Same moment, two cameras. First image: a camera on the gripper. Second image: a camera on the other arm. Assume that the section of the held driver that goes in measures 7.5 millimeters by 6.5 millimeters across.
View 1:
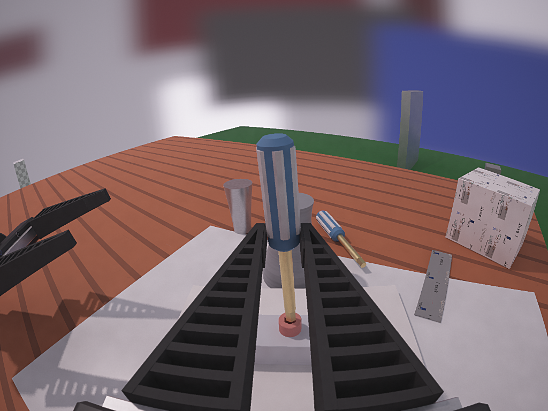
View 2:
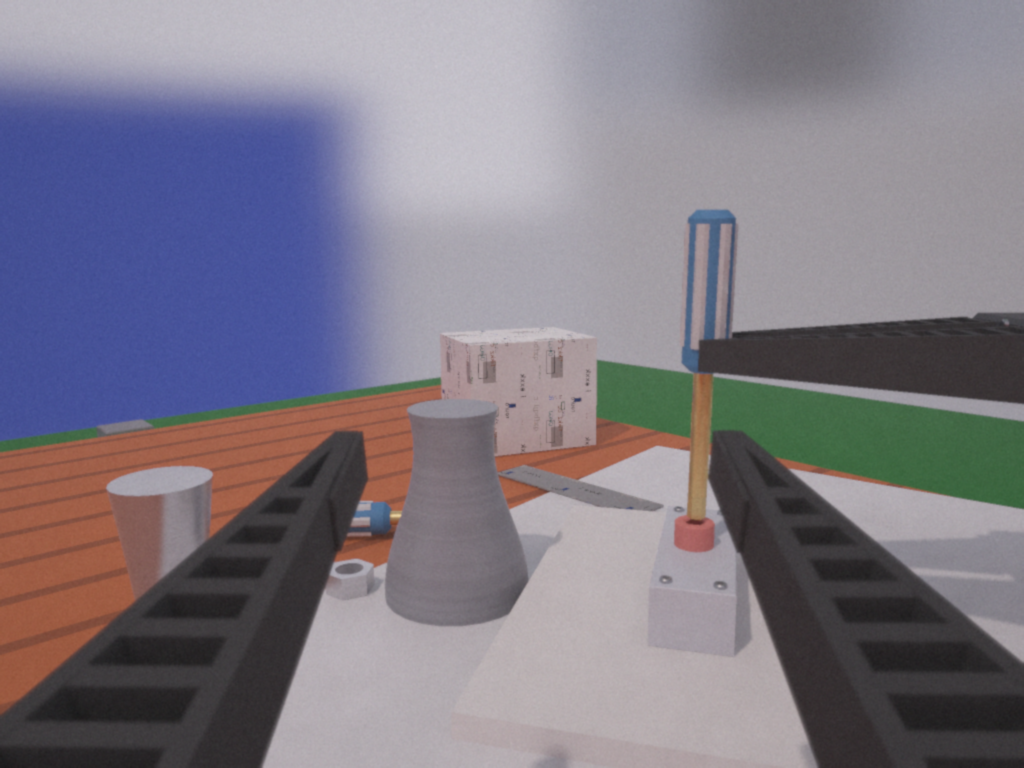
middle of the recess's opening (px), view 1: (290, 319)
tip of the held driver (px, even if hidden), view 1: (291, 318)
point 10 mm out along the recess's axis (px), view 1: (289, 309)
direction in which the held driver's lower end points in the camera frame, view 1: [0.09, 0.89, 0.44]
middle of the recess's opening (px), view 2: (694, 521)
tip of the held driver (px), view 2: (696, 517)
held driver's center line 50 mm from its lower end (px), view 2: (702, 398)
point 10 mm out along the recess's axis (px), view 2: (695, 497)
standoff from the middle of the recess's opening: 1.5 mm
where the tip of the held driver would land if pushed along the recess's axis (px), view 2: (695, 520)
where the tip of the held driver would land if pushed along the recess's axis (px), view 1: (291, 320)
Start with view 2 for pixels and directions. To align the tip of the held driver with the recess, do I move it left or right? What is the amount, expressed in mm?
left, 0.5 mm
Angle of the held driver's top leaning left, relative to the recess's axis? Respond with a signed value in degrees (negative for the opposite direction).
-1
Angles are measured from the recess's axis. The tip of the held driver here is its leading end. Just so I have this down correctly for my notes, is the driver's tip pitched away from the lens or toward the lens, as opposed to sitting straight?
Away
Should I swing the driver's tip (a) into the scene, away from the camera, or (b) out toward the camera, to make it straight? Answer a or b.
b
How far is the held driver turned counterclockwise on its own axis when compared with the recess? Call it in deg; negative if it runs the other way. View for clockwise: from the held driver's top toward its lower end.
3
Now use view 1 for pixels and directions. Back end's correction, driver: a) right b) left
a
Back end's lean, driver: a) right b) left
b
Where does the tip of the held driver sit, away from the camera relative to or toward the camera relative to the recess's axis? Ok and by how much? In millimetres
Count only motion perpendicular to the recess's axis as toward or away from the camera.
toward, 0.5 mm
